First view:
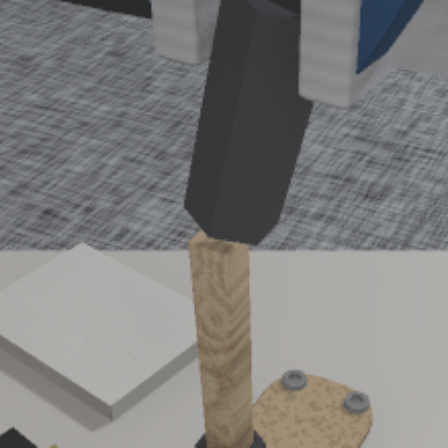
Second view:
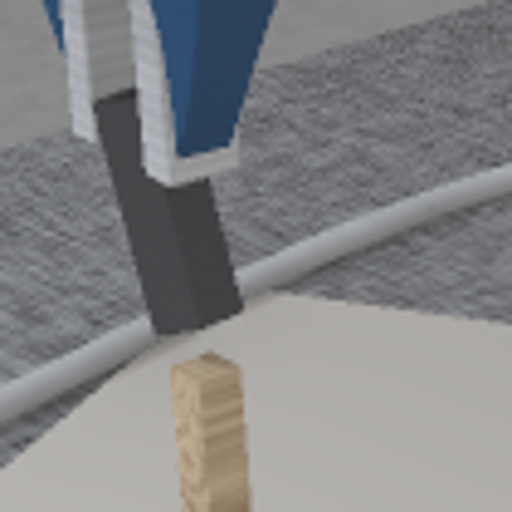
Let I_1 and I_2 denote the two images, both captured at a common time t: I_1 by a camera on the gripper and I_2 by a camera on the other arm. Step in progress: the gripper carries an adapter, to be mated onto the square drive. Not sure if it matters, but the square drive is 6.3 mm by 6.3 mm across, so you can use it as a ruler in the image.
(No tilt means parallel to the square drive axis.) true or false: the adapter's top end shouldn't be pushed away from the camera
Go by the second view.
true

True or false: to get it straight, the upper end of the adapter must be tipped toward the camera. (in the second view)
True

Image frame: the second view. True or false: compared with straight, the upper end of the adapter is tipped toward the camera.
False

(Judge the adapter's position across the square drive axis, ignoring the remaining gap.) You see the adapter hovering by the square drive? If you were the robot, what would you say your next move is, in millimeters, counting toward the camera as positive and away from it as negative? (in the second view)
+3.4 mm

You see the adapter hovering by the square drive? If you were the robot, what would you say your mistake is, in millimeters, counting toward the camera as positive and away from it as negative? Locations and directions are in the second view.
-3.4 mm

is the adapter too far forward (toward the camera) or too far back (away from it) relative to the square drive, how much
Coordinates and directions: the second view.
too far back, 3.4 mm

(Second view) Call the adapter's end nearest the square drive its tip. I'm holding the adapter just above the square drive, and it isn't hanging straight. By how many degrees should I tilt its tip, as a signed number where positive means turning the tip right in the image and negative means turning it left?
-10°
